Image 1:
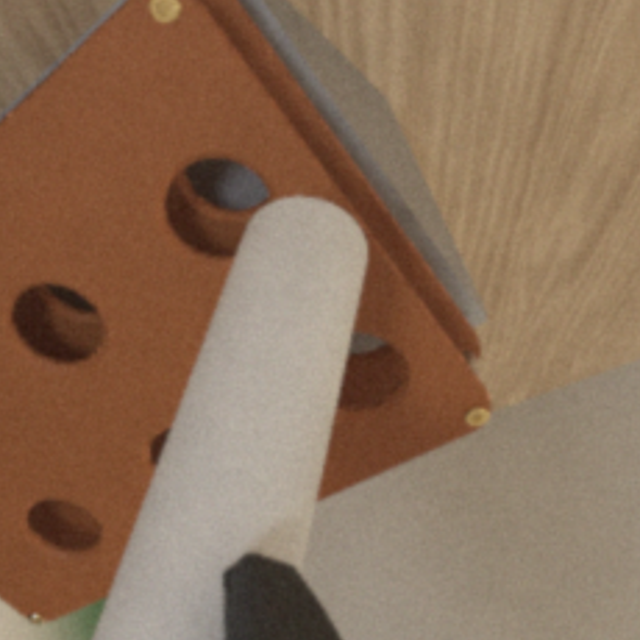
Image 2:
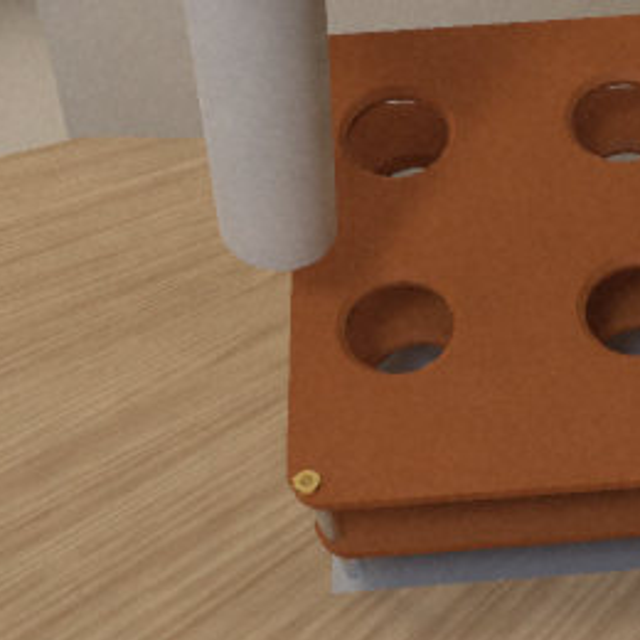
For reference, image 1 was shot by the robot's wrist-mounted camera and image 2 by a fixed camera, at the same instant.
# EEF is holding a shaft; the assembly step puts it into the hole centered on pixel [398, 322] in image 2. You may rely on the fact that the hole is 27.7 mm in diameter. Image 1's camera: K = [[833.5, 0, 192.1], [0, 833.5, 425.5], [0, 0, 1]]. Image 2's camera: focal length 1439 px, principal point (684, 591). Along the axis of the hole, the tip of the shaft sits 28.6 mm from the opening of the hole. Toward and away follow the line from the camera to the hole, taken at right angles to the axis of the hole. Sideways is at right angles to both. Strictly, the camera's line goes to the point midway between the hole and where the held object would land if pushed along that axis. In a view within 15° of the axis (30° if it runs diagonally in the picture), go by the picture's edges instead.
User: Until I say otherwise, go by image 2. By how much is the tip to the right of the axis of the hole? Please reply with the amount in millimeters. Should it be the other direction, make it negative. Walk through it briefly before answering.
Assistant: Tip at (279, 228), hole at (398, 322)
Gap along the axis ≈ 28.6 mm
Pushed straight in, it lands at (308, 298)
Its miss has a component of 75.4 px to the left
Scale that way ≈ 3.99 px/mm
Offset = 75.4 / 3.99 = 18.9 mm
Answer: -18.9

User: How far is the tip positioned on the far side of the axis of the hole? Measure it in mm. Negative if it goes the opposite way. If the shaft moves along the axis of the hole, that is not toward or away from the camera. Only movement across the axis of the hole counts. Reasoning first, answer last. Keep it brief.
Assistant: Image 2: tip at (279, 228), hole at (398, 322)
Image 1: tip at (305, 247), hole at (216, 214)
Let g be the gap along the axis, d the offset away from image 2's camera, and s the offset to the right in image 2
s ≈ -18.9 mm
In image 2 it looks 28.5 mm out along the axis: 0.57 g + 0.82 d + 0.04 s = 28.5
In image 1 it looks 20.4 mm across the axis (right is positive): 0.96 d - 0.29 s = 20.4
Solving: g = 29.0 mm, d = 15.5 mm
Answer: 15.5

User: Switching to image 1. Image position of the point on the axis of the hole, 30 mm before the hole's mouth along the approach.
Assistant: (198, 273)

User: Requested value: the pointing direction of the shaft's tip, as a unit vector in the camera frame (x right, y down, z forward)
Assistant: [0.26, -0.74, 0.62]

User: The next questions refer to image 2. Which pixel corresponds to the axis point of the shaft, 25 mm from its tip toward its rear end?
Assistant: (271, 153)

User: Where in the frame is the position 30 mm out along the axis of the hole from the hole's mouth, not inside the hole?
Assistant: (374, 250)

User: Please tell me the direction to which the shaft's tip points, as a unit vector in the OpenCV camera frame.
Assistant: [-0.18, 0.45, 0.88]

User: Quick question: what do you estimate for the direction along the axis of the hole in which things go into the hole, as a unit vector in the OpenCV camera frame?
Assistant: [0.00, 0.39, 0.92]

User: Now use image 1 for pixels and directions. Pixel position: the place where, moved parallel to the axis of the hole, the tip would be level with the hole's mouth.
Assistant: (312, 191)

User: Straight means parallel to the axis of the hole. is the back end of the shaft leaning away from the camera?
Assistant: yes

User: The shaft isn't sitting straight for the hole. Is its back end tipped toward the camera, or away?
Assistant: Away
